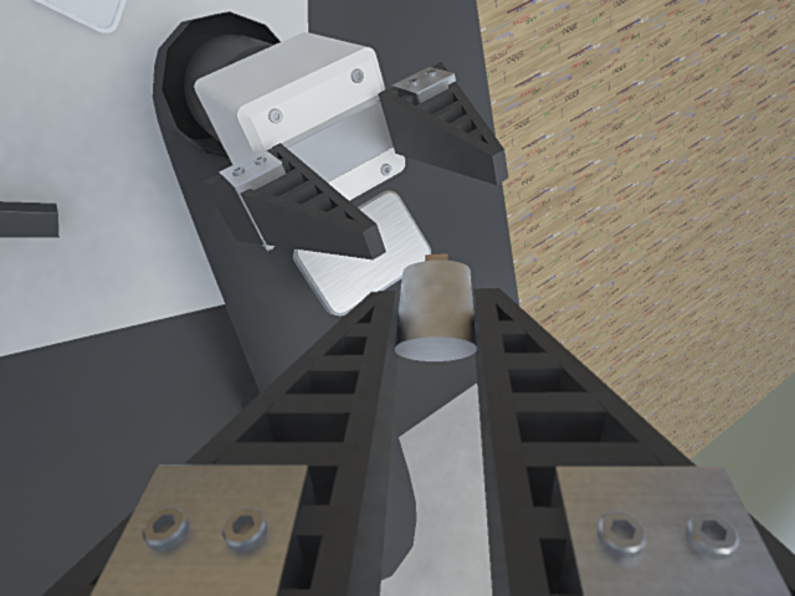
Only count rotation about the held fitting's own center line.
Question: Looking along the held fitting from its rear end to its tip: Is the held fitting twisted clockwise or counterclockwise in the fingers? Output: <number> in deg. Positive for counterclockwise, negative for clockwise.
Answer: 0
